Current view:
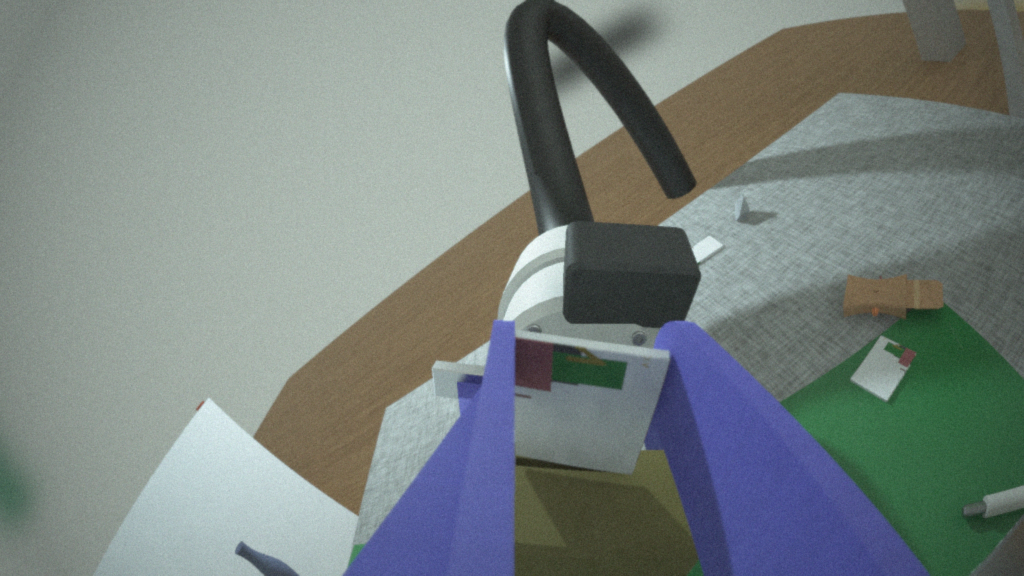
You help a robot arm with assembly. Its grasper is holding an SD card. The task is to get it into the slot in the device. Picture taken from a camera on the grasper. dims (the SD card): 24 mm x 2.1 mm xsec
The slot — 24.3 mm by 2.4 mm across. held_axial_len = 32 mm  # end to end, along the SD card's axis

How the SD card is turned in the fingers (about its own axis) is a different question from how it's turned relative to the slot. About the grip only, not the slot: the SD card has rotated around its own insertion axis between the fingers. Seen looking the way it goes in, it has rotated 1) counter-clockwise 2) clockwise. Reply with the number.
2

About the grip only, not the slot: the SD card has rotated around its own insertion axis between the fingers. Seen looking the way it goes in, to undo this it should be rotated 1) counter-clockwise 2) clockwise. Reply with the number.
1

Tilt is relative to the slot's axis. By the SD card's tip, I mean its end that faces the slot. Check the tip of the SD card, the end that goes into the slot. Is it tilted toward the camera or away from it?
Away from it

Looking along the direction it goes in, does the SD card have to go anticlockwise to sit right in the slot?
Yes
